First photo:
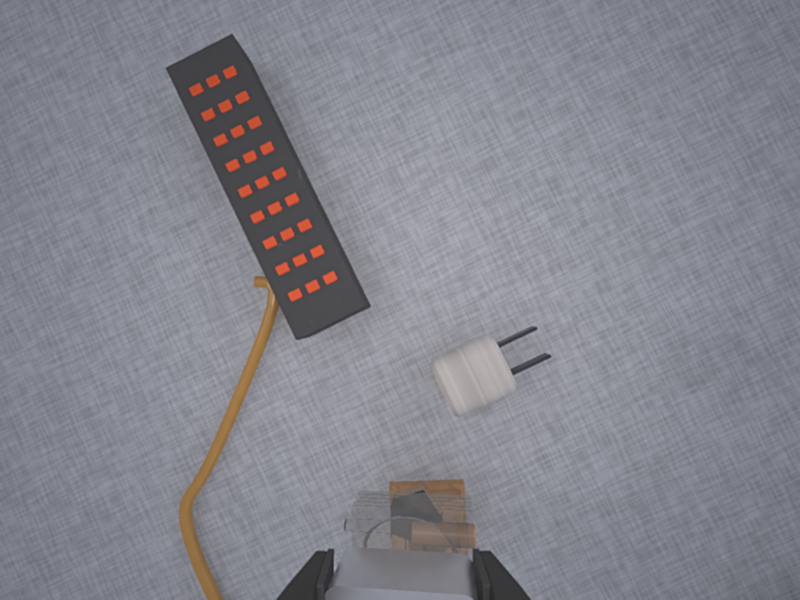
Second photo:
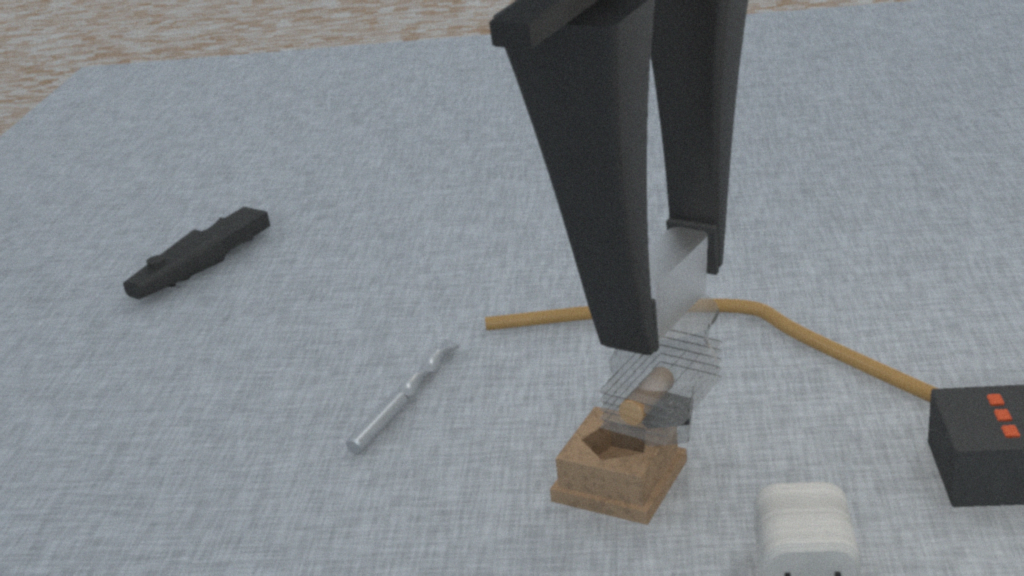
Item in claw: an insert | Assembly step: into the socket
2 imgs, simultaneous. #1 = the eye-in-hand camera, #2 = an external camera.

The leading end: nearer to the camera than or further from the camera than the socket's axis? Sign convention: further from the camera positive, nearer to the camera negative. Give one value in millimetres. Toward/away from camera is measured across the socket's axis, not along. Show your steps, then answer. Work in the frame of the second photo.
The second photo: leading end at (662, 430), socket at (616, 439)
The first photo: leading end at (416, 508), socket at (429, 536)
Let g be the gap along the axis, d the offset away from the second photo's camera, and s the offset to the right in the second photo
s ≈ 14.0 mm
In the second photo it looks 1.8 mm out along the axis: 0.81 g + 0.59 d - 0.01 s = 1.8
In the first photo it looks -4.7 mm across the axis (right is positive): -0.91 d - 0.42 s = -4.7
Solving: g = 3.3 mm, d = -1.3 mm
Final answer: -1.3
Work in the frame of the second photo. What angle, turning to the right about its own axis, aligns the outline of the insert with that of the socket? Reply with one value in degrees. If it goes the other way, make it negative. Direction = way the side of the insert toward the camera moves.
3
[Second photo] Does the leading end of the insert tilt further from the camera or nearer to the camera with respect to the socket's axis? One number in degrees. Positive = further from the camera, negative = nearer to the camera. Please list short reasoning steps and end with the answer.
Leading end at (662, 430)
50 mm back along its center line: (663, 281)
If it were straight, that would be at (653, 285)
The difference has a component of 4.0 px further from the camera
At about 1.71 px/mm, that's 4.0 / 1.71 = 2.3 mm
Its rear end leans asin(2.3 / 50) = 3° that way, so its leading end points nearer to the camera
Final answer: -3
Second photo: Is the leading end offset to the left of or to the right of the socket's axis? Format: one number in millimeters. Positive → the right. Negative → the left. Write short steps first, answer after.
Leading end at (662, 430), socket at (616, 439)
Gap along the axis ≈ 3.3 mm
Pushed straight in, it lands at (662, 439)
Its miss has a component of 46.2 px to the right
Scale that way ≈ 3.3 px/mm
Offset = 46.2 / 3.3 = 14.0 mm
Final answer: 14.0
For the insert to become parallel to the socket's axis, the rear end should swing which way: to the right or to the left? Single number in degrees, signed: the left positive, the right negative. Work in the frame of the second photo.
3
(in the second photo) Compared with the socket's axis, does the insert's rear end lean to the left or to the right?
right
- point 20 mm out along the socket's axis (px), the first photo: (431, 568)
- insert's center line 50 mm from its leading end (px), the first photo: (403, 593)
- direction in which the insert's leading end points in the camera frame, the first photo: [0.10, 0.06, 0.99]
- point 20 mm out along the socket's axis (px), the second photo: (612, 384)
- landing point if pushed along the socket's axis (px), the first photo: (416, 504)
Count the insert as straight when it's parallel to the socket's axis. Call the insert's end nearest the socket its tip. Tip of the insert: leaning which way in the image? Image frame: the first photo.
Right
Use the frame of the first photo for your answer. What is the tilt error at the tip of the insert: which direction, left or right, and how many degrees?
Right, 4°
